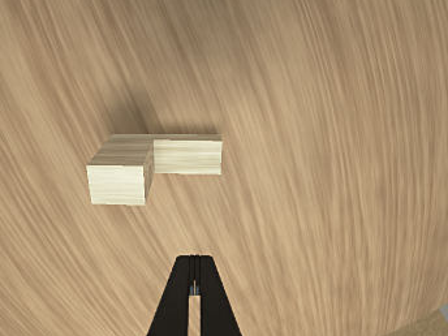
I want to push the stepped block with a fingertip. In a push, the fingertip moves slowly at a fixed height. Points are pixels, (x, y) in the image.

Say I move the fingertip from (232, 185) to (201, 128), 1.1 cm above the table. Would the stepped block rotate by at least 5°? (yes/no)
yes
